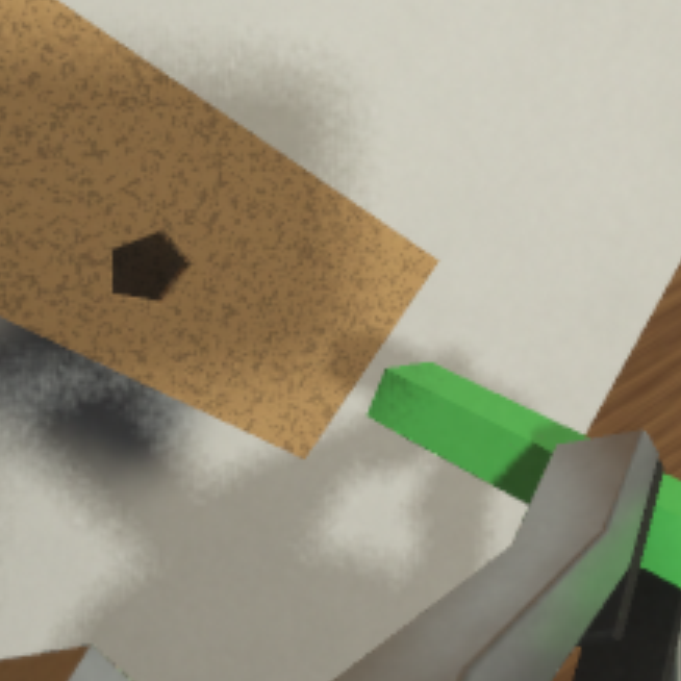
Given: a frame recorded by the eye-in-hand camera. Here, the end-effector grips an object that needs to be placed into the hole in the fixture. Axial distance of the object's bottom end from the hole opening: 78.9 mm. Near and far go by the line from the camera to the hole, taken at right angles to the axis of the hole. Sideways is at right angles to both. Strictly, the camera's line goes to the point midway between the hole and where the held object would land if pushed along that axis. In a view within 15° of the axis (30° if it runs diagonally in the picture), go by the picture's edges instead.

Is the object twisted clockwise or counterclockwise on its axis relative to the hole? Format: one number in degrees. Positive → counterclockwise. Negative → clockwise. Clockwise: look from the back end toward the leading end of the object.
-20
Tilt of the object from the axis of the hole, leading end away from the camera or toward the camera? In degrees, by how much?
1° away
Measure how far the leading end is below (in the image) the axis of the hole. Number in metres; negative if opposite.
0.0019
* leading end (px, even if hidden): (402, 395)
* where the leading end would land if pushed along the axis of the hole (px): (143, 278)
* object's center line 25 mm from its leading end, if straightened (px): (512, 444)
